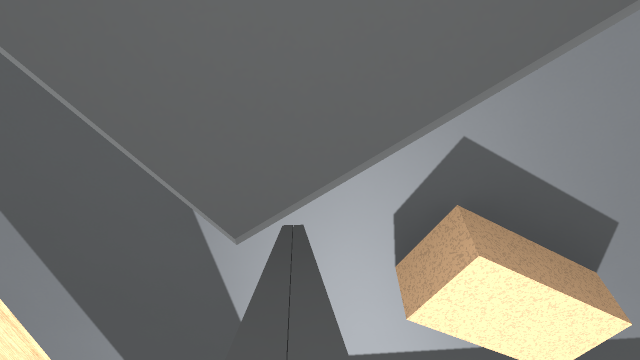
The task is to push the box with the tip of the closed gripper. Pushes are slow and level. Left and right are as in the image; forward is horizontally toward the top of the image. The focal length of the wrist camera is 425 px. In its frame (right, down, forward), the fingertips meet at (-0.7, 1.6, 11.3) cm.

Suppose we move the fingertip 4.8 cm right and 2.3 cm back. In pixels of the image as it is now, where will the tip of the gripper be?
(457, 291)

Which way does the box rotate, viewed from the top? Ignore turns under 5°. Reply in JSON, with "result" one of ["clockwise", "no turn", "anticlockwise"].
{"result": "no turn"}

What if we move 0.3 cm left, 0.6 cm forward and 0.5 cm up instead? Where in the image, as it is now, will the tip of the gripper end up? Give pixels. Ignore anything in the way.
(279, 237)
